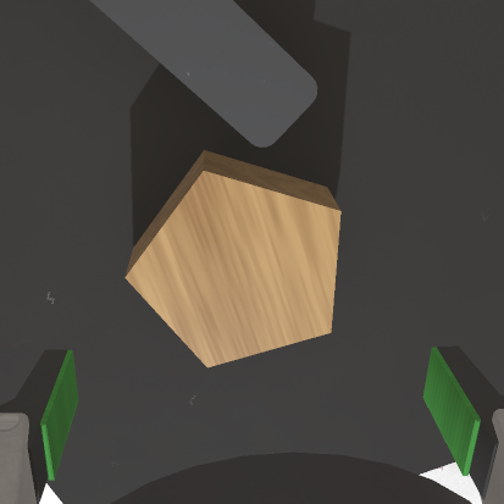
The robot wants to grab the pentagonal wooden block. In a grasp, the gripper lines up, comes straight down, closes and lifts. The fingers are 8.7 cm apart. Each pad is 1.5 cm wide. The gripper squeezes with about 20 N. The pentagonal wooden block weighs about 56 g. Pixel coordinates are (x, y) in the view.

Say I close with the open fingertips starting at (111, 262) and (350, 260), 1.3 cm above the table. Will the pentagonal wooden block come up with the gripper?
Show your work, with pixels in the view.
Way in: clear.
The fingers overlap it by 1.0 cm from their tips.
Width at the pads: 7.2 cm
Once gripped, the pads press on it head-on.
Weight: about 56 g
Center of mass: (239, 260), 0.3 cm horizontally from the middle of where it's gripped
The pads can hold that.
Answer: Yes
